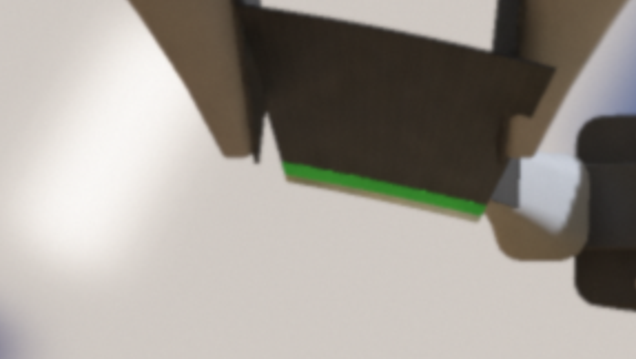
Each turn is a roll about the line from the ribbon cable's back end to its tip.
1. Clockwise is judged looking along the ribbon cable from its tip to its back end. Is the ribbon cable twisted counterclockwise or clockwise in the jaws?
counterclockwise
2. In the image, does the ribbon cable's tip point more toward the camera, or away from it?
away
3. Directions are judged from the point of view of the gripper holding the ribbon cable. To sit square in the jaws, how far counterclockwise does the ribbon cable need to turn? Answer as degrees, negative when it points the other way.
12.6
